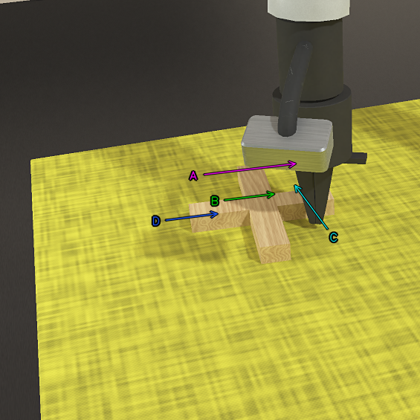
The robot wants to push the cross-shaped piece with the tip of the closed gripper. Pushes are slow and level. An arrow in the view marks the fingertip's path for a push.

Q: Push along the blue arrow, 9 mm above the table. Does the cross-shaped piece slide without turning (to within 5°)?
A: Yes.
